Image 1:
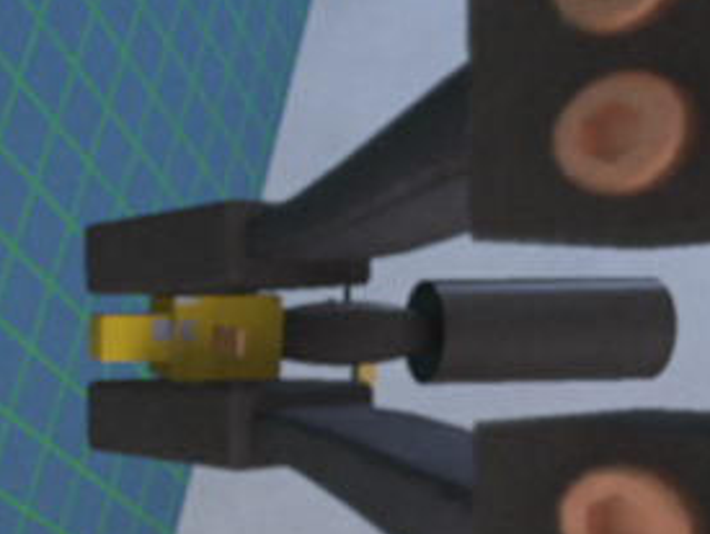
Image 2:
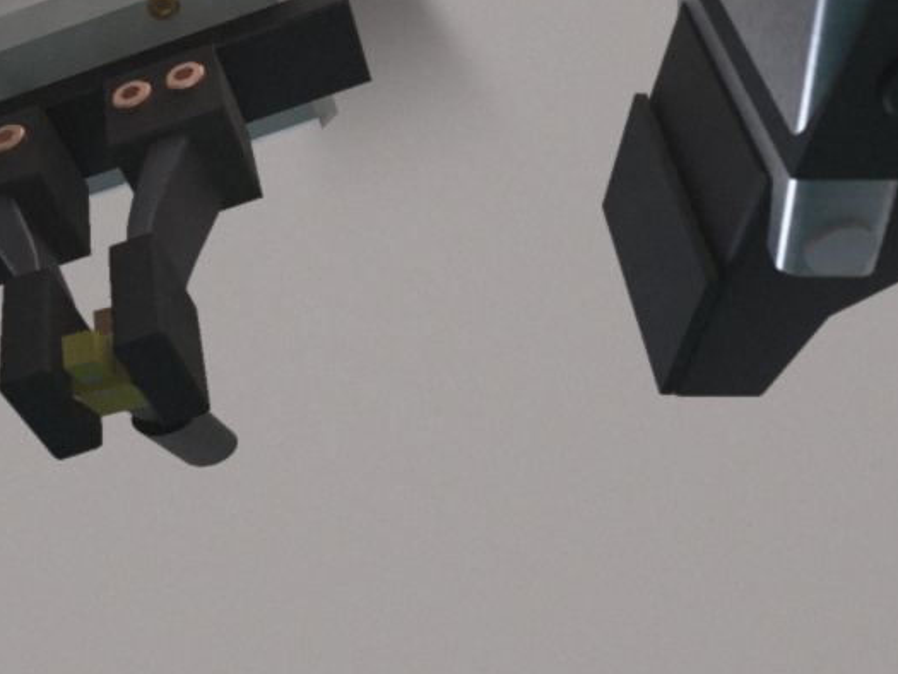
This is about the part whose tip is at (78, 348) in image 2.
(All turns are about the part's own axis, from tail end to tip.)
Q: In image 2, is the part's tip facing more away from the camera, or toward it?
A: Toward
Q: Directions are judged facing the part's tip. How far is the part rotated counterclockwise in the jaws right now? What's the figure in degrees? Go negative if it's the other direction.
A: -5
